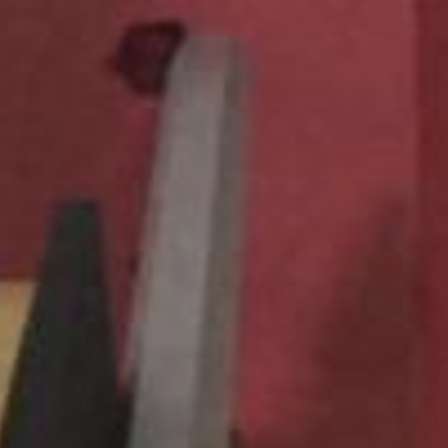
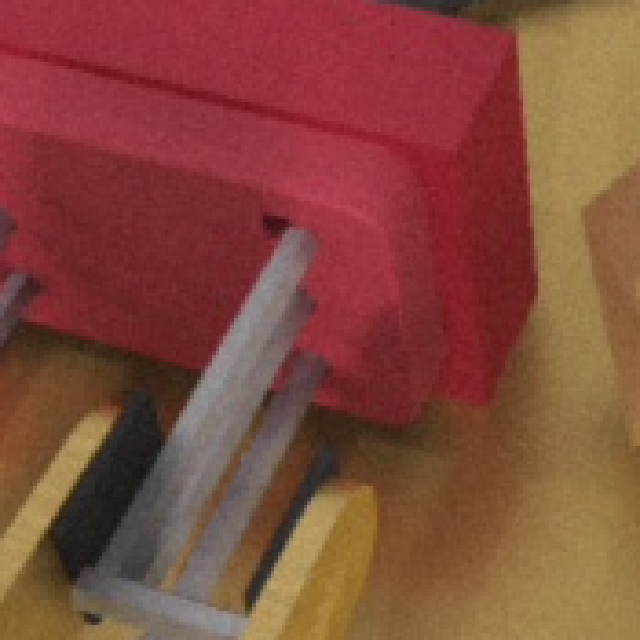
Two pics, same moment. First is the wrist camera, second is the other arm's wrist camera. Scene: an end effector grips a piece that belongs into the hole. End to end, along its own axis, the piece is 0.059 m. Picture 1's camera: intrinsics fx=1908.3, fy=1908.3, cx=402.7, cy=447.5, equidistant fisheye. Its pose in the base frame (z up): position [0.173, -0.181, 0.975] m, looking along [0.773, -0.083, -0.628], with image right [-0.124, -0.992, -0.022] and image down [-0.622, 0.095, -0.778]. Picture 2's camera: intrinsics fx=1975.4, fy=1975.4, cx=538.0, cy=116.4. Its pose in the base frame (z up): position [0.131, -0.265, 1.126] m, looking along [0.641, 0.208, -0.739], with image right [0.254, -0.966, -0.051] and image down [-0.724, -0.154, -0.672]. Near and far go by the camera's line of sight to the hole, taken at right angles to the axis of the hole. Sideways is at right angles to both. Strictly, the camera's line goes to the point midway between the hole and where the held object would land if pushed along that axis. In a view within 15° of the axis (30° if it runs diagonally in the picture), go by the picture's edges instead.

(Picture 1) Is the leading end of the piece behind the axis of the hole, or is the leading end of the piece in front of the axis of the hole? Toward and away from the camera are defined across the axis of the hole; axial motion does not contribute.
in front
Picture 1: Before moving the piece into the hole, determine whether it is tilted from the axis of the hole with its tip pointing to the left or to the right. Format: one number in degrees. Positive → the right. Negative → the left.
0
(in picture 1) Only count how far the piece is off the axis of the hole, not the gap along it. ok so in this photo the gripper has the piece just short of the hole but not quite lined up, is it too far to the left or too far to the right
too far to the right
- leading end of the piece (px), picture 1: (212, 62)
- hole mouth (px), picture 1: (157, 63)
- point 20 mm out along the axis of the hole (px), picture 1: (129, 229)
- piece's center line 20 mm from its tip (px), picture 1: (193, 228)
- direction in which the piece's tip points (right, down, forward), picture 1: [-0.03, -0.63, 0.78]
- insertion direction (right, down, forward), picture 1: [-0.03, -0.63, 0.78]
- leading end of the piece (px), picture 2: (302, 237)
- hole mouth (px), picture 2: (279, 230)
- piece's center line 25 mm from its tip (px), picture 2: (221, 383)
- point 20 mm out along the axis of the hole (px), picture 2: (214, 344)
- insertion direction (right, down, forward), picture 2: [0.34, -0.71, 0.62]
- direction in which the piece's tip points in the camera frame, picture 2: [0.34, -0.71, 0.62]
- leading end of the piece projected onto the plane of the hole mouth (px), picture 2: (303, 236)
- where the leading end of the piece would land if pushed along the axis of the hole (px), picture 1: (212, 61)
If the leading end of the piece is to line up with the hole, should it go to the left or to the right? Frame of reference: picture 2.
left
